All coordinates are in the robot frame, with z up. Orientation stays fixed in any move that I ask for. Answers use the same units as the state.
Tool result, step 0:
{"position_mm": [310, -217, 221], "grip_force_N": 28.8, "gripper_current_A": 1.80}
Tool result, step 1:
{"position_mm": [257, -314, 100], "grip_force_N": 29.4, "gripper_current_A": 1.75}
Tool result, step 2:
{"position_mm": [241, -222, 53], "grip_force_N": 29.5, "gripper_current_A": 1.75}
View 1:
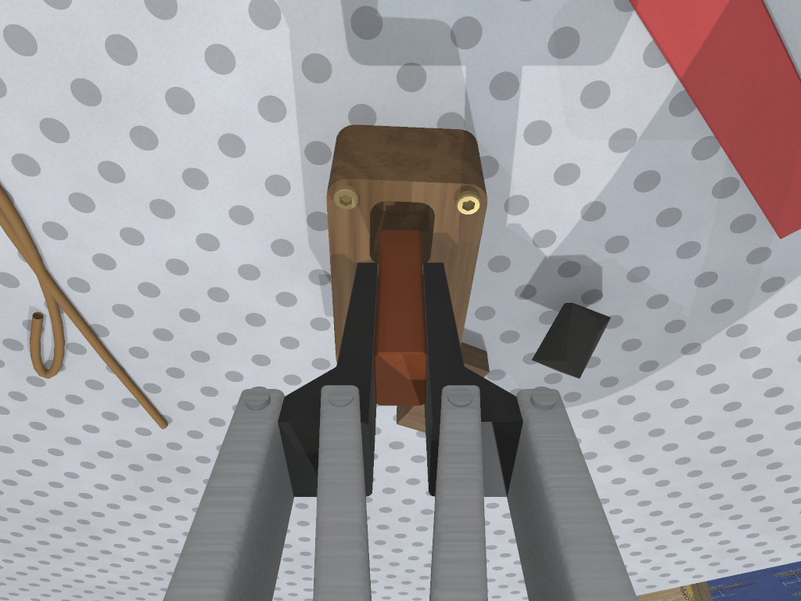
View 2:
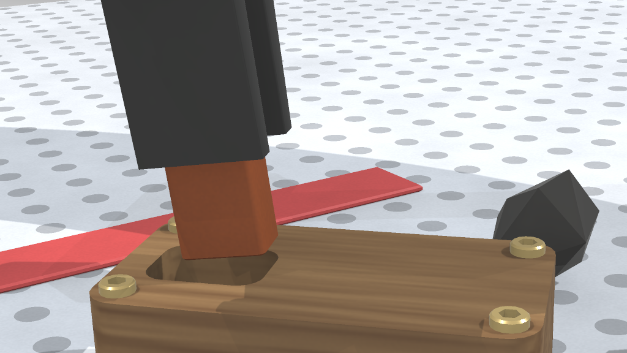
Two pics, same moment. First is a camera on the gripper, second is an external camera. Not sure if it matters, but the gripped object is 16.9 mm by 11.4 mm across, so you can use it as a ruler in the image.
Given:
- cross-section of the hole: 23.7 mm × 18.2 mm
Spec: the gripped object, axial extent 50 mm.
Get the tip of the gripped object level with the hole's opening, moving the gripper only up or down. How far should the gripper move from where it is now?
[0, 0, -4]
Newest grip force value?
29.5 N
